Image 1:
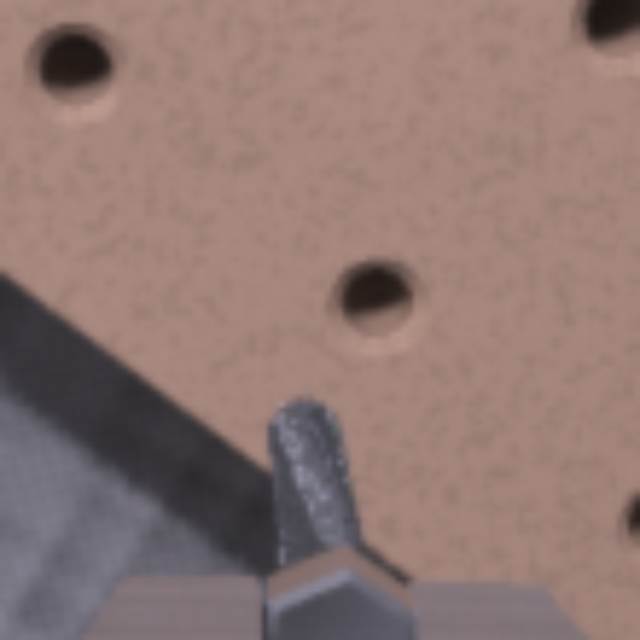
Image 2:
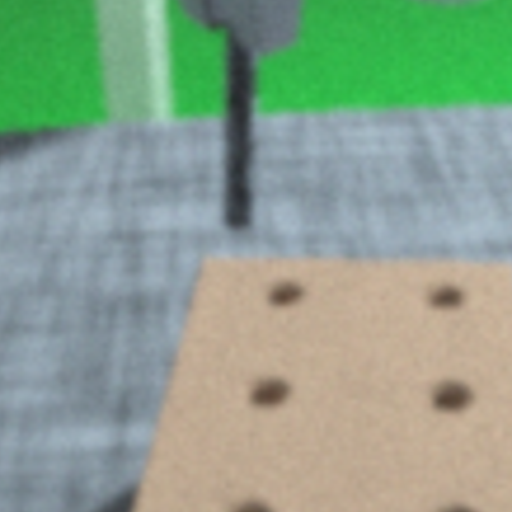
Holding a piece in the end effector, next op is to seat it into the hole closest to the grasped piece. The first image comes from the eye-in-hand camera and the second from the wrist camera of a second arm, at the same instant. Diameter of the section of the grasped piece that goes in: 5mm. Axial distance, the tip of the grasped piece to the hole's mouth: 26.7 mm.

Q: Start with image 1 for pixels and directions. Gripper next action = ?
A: Tilt the piece's rear end 4 deg to the far side, pivoting on its leading end. Shift the piece 7 mm right and 2 mm to the far side. Then guide it straight in.
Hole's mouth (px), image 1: (378, 307)
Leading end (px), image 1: (304, 432)
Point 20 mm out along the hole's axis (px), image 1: (398, 402)
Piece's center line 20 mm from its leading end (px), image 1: (321, 540)
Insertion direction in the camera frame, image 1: [-0.01, -0.26, 0.97]
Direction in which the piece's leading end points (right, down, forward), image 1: [-0.02, -0.20, 0.98]
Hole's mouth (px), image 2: (266, 391)
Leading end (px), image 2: (238, 224)
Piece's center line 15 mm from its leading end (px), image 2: (239, 130)
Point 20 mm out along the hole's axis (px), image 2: (262, 282)
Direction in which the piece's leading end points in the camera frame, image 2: [-0.04, 0.87, 0.50]
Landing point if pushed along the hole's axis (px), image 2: (246, 370)
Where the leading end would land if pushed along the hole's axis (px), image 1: (290, 302)
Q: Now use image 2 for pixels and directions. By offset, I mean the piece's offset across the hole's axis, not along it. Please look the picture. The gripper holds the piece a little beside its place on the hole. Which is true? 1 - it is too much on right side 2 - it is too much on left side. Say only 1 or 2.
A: 2
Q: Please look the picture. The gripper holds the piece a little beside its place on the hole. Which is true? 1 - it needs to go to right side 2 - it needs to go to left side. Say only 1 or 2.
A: 1
